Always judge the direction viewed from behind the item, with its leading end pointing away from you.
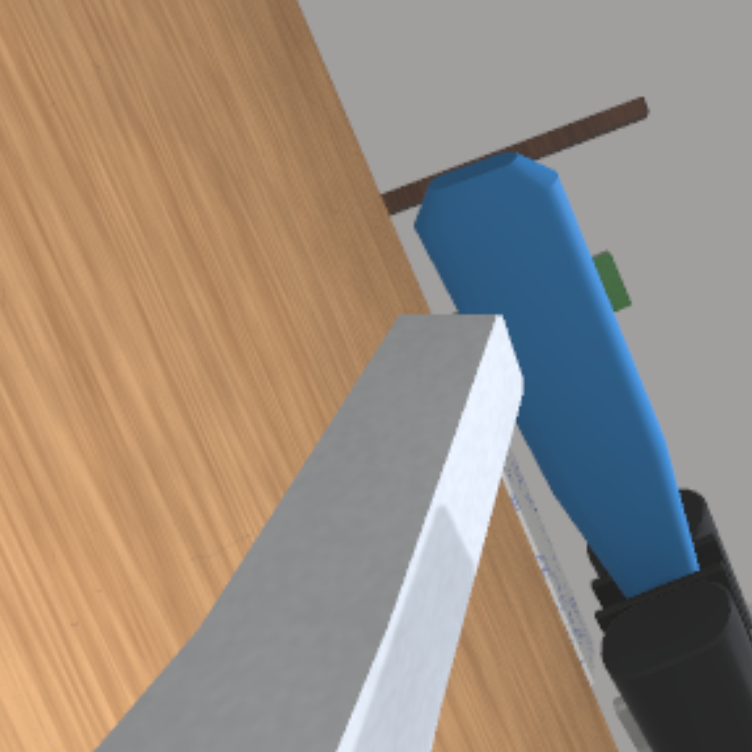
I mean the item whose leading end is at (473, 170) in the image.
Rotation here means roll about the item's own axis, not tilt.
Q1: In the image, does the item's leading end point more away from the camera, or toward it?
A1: toward

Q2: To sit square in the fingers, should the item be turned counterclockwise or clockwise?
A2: counterclockwise
